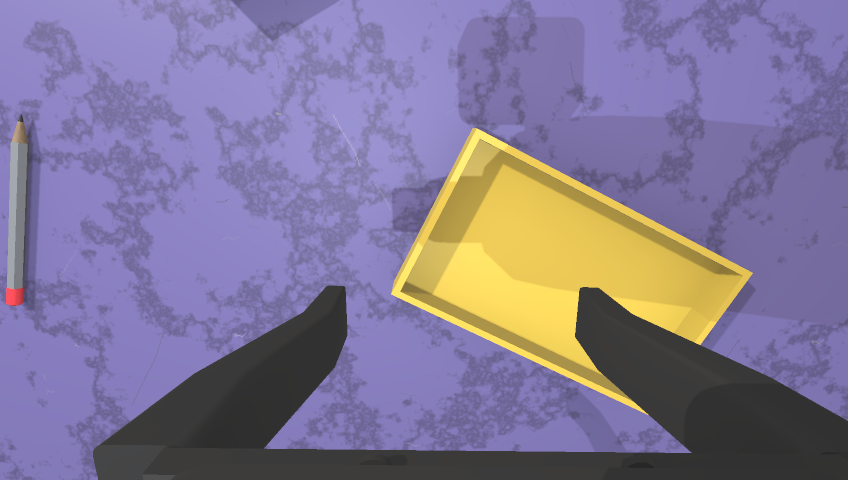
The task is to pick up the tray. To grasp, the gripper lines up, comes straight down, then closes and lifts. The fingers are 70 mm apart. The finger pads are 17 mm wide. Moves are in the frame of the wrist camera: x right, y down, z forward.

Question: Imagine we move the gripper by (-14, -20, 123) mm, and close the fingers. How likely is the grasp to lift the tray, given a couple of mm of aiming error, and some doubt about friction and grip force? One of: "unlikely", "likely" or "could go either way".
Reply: could go either way
